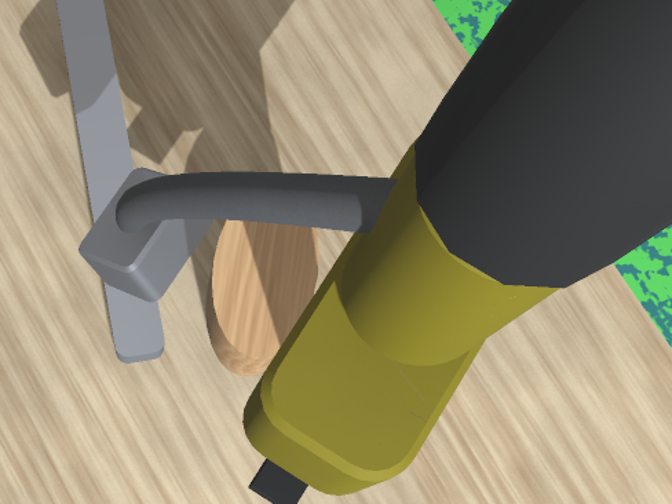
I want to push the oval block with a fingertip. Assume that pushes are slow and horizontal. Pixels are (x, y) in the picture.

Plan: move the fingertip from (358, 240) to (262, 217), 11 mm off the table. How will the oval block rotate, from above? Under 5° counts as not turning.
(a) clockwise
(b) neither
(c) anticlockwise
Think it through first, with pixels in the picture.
In the picture, it goes mostly left.
The center of mass is at (259, 282). Projected to the push's height, it's at (257, 288).
The push's line passes above the center of mass.
Pushing left, above the center of mass, turns it counterclockwise.
Answer: c
